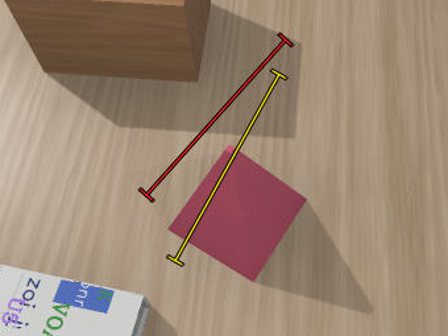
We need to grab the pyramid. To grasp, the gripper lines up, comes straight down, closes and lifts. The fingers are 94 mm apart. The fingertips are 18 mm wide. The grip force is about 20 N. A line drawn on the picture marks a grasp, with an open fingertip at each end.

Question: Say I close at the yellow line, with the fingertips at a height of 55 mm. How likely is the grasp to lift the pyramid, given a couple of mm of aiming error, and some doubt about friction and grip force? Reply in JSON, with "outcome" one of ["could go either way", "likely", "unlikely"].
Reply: {"outcome": "likely"}
